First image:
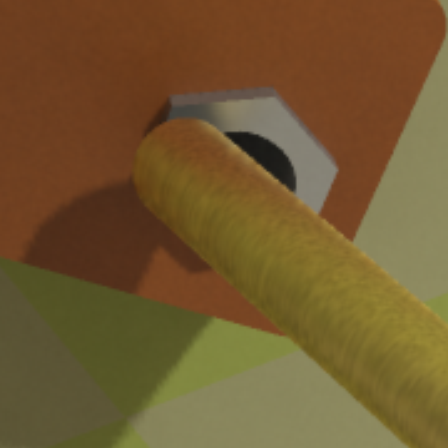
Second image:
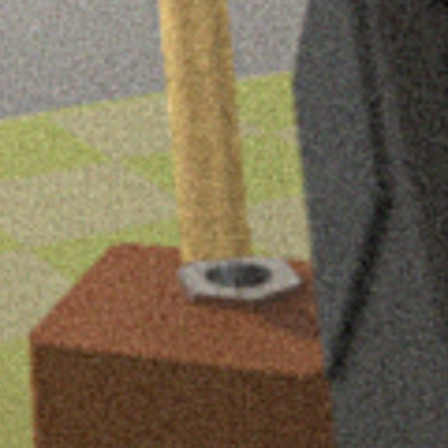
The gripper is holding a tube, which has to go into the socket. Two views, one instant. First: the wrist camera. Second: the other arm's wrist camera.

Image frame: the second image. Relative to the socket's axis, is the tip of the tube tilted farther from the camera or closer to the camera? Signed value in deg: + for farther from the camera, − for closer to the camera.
-23.1
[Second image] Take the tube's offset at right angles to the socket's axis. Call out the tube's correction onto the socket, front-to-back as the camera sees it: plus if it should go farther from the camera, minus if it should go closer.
+7.1 mm
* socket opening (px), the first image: (242, 180)
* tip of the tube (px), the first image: (184, 170)
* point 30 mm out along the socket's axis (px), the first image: (283, 334)
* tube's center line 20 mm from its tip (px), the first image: (284, 258)
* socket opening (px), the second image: (239, 275)
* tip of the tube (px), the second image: (217, 259)
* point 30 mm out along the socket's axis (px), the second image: (237, 112)
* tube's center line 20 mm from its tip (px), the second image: (206, 144)
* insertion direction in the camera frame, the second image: [0.04, 0.96, 0.29]
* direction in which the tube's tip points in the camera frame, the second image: [0.08, 0.99, -0.11]
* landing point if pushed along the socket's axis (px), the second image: (217, 290)
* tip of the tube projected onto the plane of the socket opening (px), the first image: (178, 143)
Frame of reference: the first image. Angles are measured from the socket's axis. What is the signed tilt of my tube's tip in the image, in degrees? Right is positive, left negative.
-23.5°
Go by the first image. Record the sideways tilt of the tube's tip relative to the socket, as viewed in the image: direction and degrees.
Left, 23.5°
